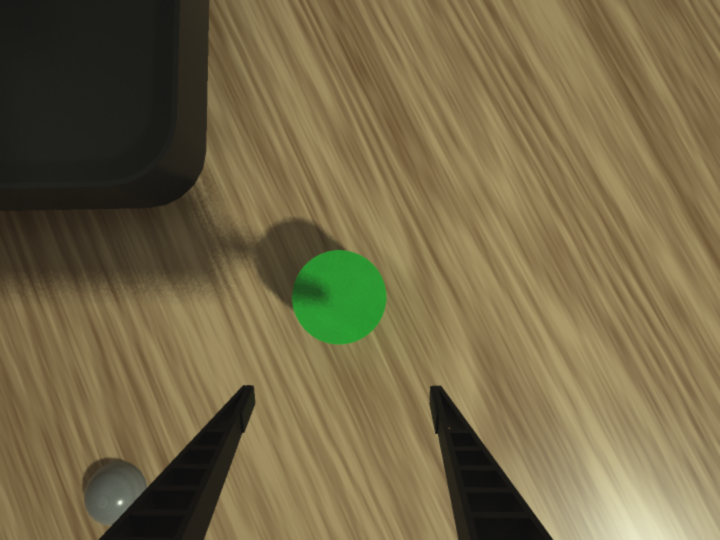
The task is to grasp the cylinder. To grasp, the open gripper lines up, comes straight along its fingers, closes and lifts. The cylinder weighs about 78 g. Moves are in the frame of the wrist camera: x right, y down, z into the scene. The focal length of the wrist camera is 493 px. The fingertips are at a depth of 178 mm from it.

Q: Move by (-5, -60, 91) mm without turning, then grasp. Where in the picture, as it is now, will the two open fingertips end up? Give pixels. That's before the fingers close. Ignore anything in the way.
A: (281, 243) and (397, 242)

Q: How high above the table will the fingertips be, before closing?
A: 36 mm

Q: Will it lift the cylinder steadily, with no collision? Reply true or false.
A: false
